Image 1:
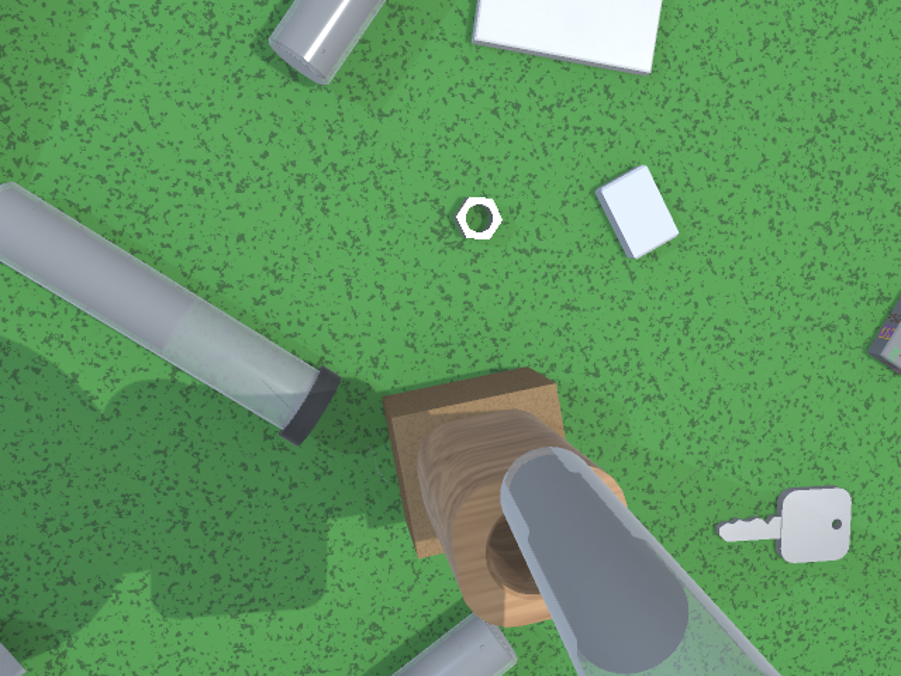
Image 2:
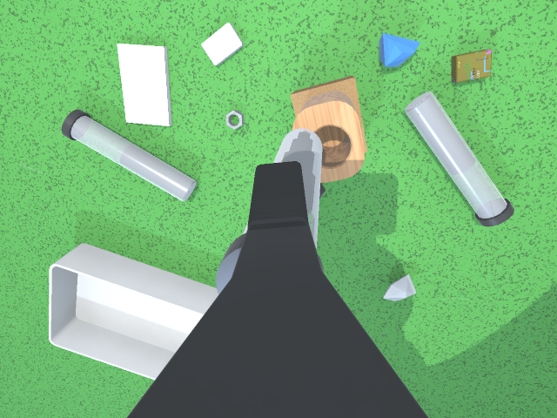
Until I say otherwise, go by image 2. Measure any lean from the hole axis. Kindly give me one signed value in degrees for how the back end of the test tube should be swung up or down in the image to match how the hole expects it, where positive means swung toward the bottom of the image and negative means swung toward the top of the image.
-4.1°

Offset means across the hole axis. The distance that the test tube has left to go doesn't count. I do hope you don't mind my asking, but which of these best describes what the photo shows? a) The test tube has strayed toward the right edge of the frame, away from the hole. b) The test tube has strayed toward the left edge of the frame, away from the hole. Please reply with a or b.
b

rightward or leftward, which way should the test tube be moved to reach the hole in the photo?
rightward

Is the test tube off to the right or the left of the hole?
It's off to the left.
